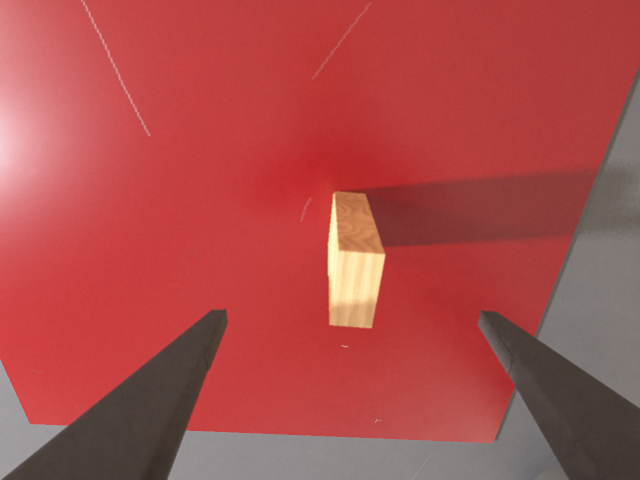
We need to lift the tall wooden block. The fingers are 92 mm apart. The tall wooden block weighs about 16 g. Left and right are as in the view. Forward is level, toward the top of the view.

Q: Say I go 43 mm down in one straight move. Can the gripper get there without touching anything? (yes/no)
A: yes
